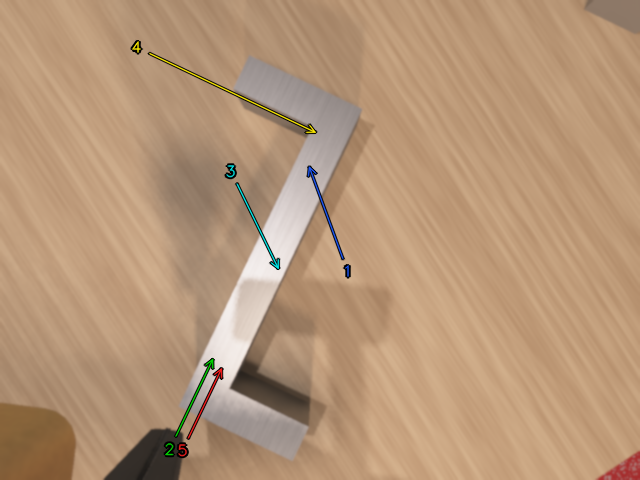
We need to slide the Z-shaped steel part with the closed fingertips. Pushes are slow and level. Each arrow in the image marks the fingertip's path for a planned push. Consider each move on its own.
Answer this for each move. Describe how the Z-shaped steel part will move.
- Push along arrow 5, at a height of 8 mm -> It slides along with almost no turn.
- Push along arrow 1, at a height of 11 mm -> It slides, and turns counterclockwise by about 10° (seen from above).
